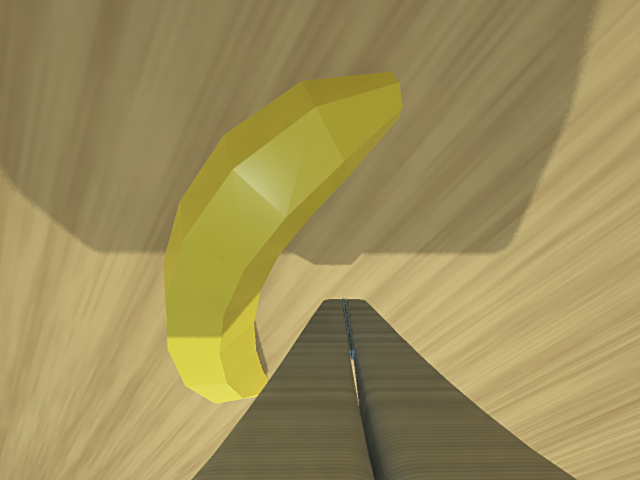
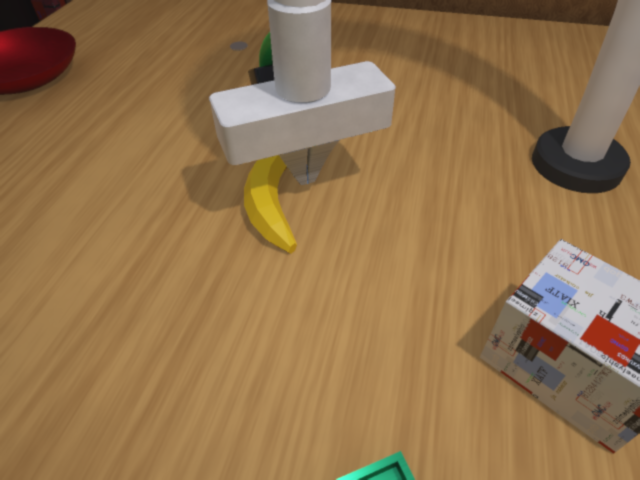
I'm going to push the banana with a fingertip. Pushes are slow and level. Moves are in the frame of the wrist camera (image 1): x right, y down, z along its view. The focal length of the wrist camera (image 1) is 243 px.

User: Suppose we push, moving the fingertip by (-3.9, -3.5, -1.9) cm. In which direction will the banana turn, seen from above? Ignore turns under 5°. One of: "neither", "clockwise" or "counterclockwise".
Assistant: counterclockwise

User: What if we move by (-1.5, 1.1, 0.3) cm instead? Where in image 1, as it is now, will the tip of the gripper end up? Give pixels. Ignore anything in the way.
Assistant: (302, 329)

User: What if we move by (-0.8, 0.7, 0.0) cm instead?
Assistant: (320, 320)

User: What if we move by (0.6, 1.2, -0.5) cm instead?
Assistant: (363, 341)
